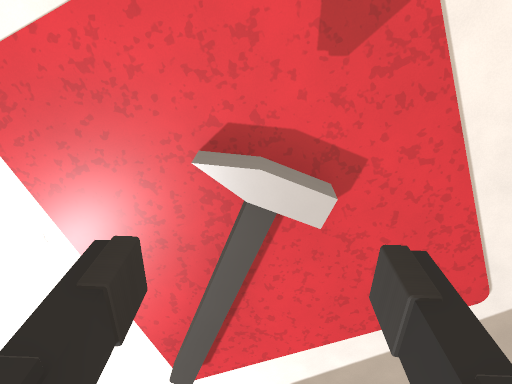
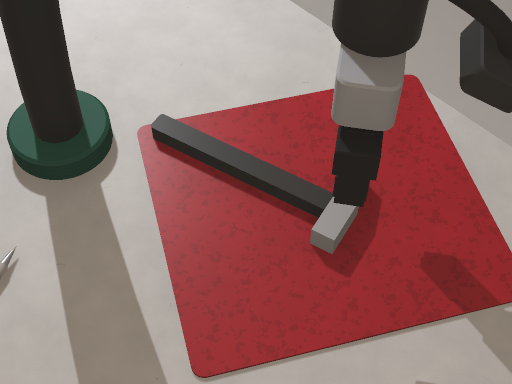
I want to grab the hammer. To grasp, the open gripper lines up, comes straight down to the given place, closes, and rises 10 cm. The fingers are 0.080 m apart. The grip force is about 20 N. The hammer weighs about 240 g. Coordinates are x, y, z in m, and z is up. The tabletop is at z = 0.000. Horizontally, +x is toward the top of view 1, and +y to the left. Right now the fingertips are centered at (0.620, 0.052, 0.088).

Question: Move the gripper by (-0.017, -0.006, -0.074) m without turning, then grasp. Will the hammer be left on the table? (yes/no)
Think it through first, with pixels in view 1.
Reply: Open fingertips: (202, 207) and (341, 211)
Their height above the table: 0.014 m
Way in: clear.
The fingers overlap it by 0.006 m from their tips.
Width at the pads: 0.054 m
Once gripped, the pads press on it about 20° from head-on.
Weight: about 240 g
Center of mass: (266, 204), 0.010 m horizontally from the middle of where it's gripped
The pads can hold that.
Answer: no
